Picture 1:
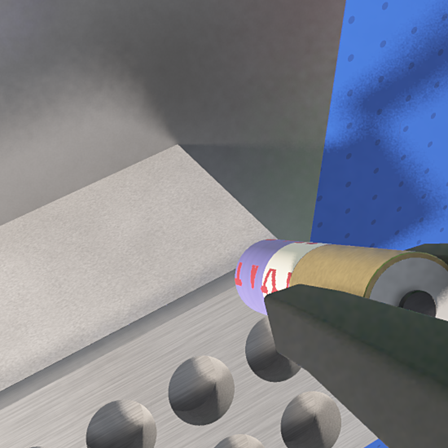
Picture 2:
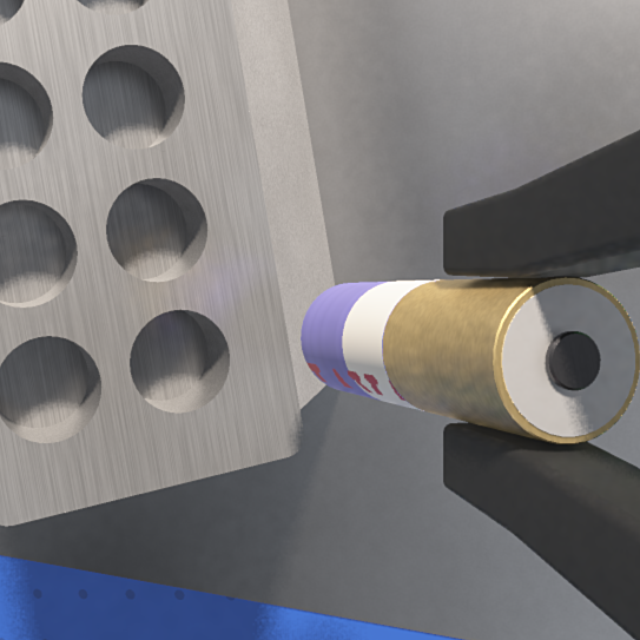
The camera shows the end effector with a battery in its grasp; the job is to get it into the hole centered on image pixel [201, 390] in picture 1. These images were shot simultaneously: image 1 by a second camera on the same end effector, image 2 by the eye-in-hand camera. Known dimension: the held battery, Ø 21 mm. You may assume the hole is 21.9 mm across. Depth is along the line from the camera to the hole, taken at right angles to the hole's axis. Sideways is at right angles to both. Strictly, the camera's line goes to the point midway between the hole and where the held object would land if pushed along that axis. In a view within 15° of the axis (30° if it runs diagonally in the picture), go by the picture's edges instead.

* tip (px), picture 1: (270, 276)
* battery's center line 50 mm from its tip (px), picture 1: (359, 297)
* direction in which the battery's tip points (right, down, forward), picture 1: [-0.22, -0.02, 0.97]
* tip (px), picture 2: (351, 337)
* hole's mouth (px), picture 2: (157, 229)
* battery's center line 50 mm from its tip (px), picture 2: (486, 351)
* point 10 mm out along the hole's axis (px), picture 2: (168, 228)
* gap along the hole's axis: 25.9 mm
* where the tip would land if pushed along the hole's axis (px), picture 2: (303, 327)
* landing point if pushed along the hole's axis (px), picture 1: (236, 271)

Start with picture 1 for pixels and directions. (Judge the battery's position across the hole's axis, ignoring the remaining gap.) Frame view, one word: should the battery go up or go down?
down

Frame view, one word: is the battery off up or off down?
up

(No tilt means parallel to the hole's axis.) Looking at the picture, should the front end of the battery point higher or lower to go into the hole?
lower

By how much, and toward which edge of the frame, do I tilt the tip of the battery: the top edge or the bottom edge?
2° toward the bottom edge

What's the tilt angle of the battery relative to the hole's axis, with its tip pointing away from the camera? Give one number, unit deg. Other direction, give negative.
1
